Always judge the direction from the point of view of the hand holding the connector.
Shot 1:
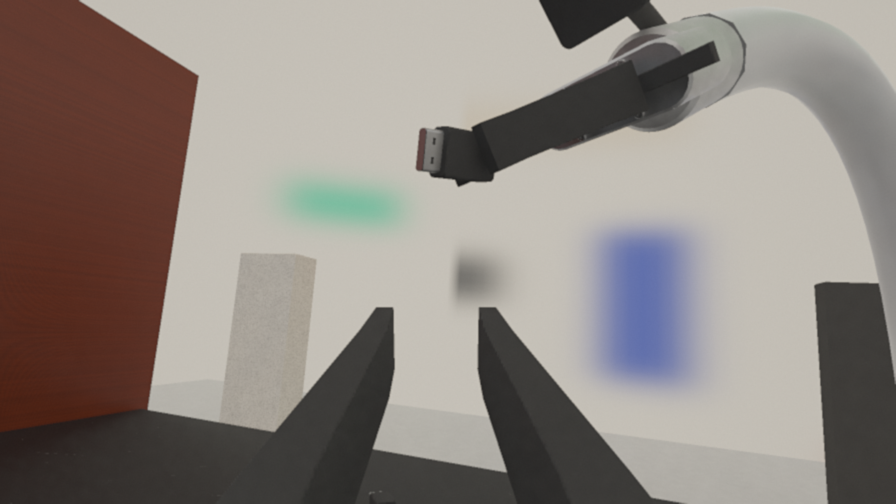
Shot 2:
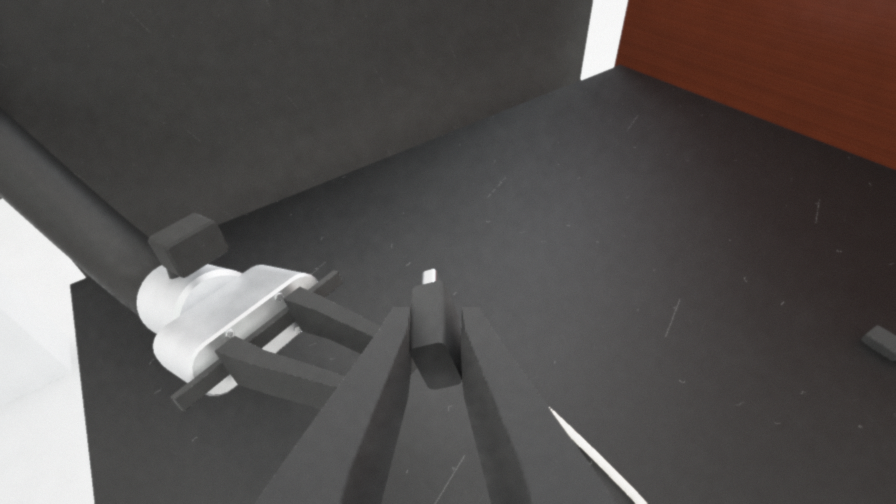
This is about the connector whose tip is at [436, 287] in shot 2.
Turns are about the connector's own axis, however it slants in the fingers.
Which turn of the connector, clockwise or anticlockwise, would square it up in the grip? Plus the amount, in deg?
clockwise, 19°
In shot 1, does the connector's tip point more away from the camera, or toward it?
toward
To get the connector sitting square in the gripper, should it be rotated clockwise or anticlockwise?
clockwise
